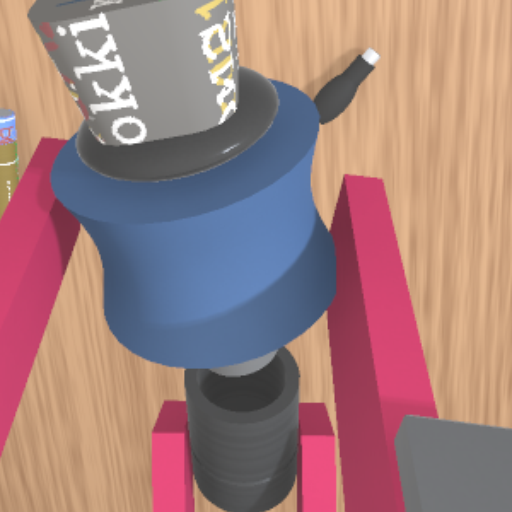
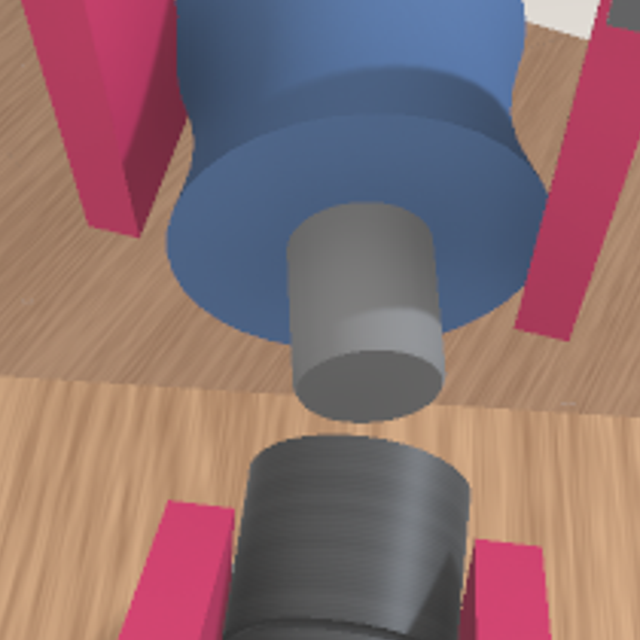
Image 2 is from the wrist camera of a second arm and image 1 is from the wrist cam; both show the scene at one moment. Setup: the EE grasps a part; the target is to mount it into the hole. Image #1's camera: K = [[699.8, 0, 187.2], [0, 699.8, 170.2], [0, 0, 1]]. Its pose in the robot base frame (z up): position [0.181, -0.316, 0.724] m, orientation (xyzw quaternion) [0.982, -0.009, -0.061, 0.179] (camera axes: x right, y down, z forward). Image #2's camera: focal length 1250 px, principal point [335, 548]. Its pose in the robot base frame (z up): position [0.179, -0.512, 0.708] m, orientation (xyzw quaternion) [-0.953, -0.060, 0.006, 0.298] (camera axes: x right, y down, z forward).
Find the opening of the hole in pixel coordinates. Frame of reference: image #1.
[241, 374]
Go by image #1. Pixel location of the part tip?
[239, 344]
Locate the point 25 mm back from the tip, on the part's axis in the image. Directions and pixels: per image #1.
[215, 258]
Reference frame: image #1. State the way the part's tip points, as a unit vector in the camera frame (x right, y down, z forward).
[0.23, 0.83, 0.51]
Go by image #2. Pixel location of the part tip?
[369, 388]
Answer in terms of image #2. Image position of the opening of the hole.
[359, 486]
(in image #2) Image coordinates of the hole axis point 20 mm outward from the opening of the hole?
[377, 344]
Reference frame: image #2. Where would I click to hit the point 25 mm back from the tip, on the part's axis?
[358, 222]
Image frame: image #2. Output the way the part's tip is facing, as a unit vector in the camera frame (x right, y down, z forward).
[0.05, 0.92, -0.38]
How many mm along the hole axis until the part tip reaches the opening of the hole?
12 mm
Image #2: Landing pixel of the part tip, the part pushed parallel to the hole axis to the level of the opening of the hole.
[358, 479]
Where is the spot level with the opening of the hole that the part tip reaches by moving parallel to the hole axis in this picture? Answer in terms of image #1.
[240, 381]
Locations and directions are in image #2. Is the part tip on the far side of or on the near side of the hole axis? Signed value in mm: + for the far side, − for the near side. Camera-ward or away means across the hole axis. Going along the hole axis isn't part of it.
-2
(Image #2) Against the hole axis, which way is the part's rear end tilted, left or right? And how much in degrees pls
10° left
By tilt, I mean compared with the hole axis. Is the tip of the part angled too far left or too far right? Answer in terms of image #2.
Too far right
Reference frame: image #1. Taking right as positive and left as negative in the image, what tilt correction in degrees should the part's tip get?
-10°
